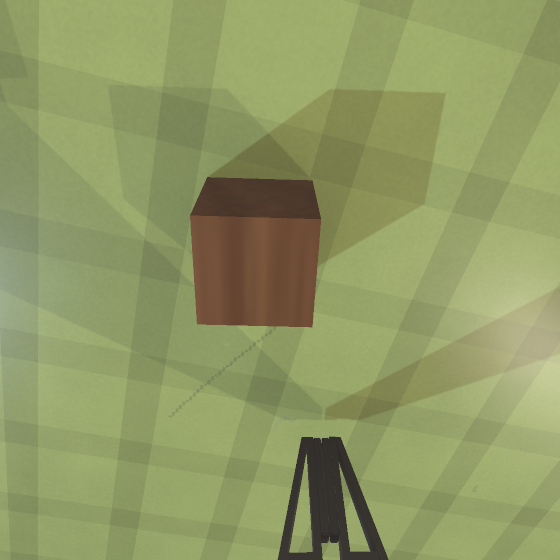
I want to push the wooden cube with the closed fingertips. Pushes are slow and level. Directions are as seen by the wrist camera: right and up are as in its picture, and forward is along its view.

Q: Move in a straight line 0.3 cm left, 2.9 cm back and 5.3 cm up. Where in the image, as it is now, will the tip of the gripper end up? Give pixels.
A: [320, 223]

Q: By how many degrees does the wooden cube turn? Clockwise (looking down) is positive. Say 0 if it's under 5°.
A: -43
